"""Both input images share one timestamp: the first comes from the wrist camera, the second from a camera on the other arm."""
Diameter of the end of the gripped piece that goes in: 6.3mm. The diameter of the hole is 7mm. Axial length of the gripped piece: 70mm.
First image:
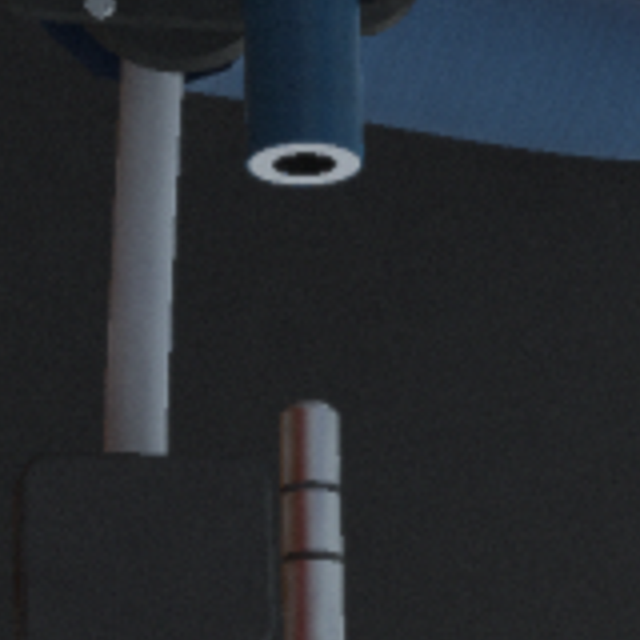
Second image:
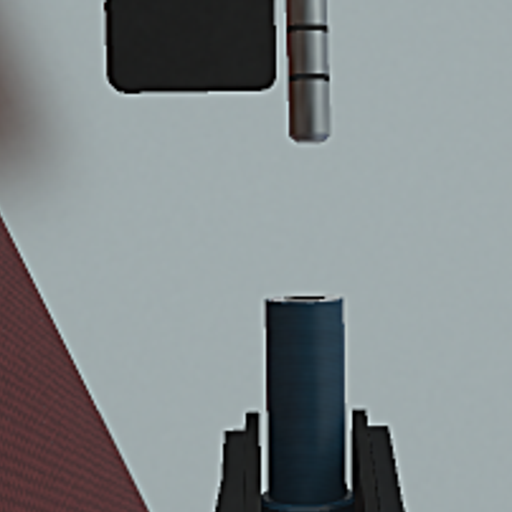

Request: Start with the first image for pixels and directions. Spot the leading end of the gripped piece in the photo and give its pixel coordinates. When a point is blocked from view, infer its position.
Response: [308, 407]

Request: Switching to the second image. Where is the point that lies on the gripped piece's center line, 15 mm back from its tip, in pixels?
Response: [307, 44]

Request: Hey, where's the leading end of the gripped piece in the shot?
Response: [310, 141]

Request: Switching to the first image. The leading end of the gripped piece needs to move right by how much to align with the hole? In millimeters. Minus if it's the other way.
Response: 0

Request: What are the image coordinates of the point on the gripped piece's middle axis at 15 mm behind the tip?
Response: [311, 542]

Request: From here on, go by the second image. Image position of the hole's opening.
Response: [304, 298]

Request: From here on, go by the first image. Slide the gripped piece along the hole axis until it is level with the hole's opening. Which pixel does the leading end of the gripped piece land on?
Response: [303, 190]

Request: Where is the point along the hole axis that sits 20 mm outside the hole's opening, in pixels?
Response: [309, 348]

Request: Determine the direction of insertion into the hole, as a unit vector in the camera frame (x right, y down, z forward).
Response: [-0.03, -0.99, 0.14]

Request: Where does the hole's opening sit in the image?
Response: [304, 164]

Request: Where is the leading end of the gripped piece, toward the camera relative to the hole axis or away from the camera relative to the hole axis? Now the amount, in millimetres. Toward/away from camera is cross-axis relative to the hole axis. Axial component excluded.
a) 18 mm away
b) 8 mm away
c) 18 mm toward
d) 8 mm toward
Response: b

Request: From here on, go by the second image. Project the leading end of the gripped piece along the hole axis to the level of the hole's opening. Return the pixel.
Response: [312, 303]

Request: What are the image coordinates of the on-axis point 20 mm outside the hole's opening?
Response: [302, 172]

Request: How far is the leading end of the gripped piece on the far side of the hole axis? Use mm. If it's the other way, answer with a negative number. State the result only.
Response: -8
